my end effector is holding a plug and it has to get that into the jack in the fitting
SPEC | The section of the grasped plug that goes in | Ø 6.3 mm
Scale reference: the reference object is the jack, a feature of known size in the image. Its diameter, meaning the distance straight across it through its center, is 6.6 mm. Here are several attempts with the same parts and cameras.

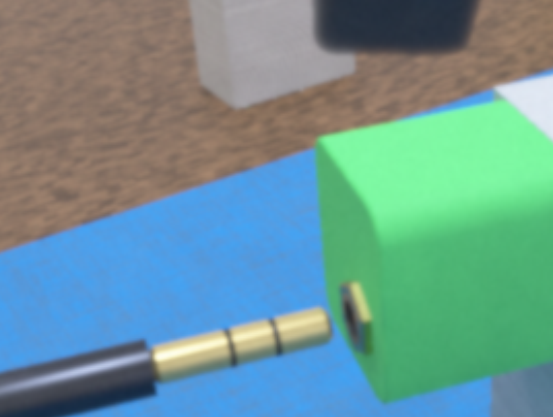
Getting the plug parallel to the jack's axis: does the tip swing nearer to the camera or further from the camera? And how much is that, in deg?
0°
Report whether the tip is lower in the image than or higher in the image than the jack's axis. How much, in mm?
0 mm

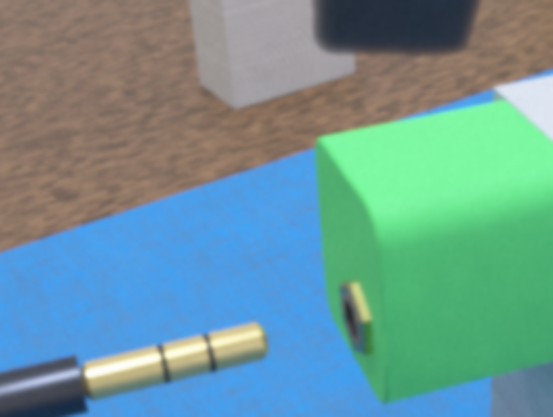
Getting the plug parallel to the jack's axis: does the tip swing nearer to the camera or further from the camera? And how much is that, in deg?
0°
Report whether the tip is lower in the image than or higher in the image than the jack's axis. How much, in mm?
0 mm

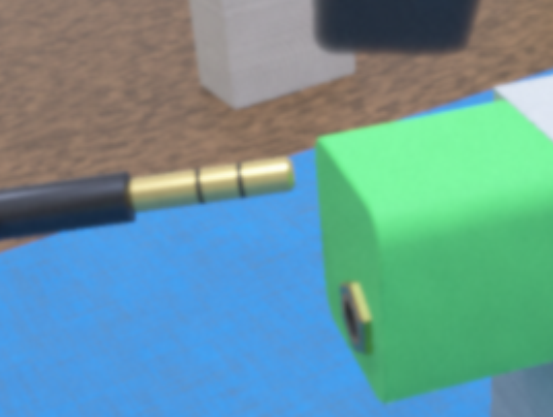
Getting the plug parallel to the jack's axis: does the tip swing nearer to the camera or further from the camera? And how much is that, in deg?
15° further
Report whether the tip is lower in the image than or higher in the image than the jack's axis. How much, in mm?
27 mm higher

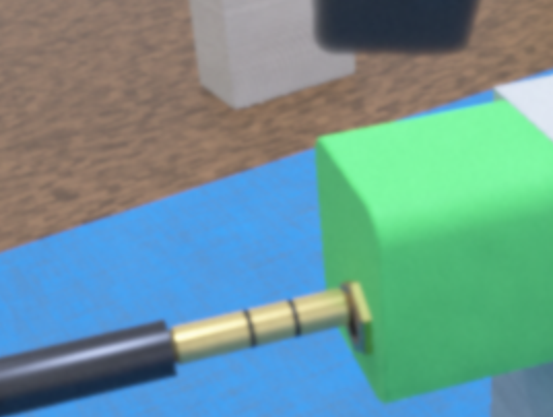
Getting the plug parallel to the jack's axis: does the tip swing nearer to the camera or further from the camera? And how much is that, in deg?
0°
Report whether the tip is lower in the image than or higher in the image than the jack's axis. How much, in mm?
2 mm higher

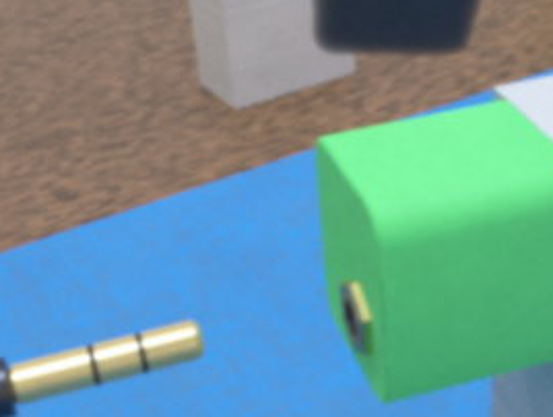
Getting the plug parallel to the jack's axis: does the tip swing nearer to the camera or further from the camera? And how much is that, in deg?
1° further
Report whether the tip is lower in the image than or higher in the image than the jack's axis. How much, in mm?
3 mm higher

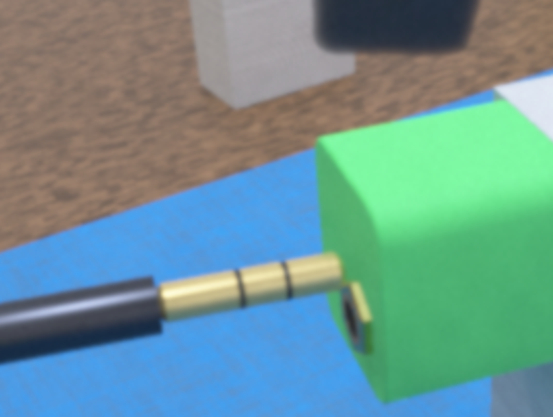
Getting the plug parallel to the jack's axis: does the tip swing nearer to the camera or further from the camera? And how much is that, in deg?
0°
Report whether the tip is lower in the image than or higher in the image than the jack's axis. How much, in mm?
8 mm higher

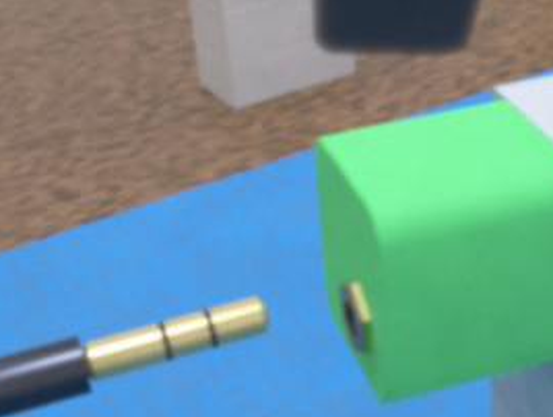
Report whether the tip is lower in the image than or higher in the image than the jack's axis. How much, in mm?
4 mm higher

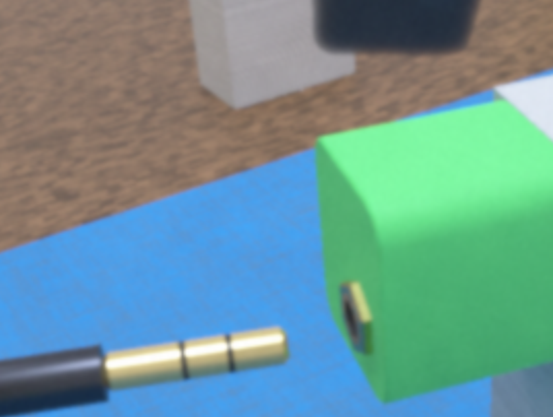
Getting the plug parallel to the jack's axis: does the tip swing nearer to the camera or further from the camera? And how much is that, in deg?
7° further
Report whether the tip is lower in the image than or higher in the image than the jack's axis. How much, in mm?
2 mm lower
